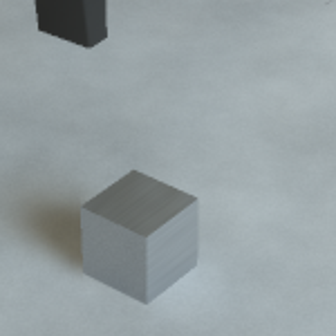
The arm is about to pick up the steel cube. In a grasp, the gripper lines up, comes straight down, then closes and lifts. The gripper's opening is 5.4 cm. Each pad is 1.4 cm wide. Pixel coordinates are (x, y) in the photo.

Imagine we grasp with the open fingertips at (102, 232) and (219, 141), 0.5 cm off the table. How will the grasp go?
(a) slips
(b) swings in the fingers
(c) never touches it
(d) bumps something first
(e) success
d
